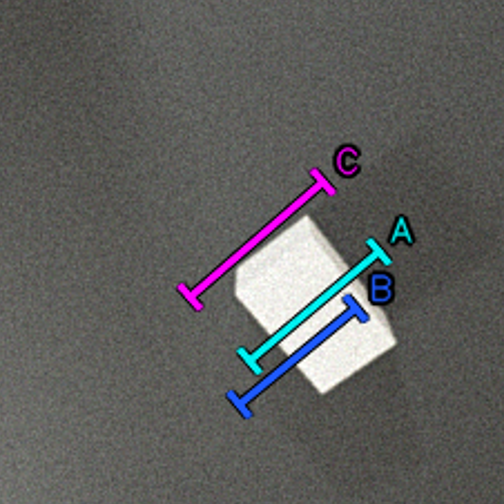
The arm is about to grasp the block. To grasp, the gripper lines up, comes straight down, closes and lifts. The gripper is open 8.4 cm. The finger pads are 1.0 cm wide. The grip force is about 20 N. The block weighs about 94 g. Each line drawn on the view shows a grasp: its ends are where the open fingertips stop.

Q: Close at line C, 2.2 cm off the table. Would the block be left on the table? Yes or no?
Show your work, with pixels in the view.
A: Open fingertips: (190, 297) and (322, 182)
Way in: clear.
Between the pads: nothing. They close 0.5 cm to the side of it.
Answer: Yes
